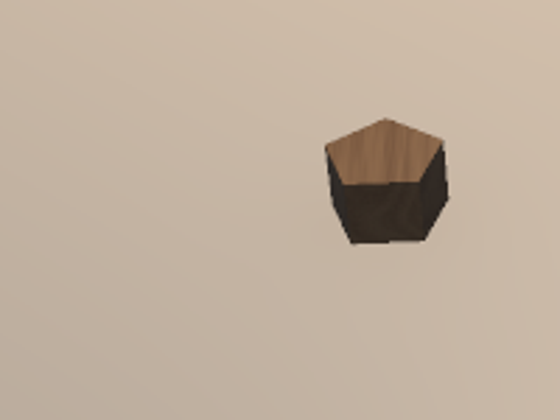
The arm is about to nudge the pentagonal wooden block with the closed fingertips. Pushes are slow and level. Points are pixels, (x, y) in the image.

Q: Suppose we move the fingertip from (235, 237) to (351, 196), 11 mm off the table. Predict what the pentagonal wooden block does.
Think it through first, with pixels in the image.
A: In the image, it goes mostly right.
The center of mass is at (386, 183).
The push's line passes through the center of mass.
Pushing right, through the center of mass, slides it with almost no turn.
Answer: It slides along with almost no turn.
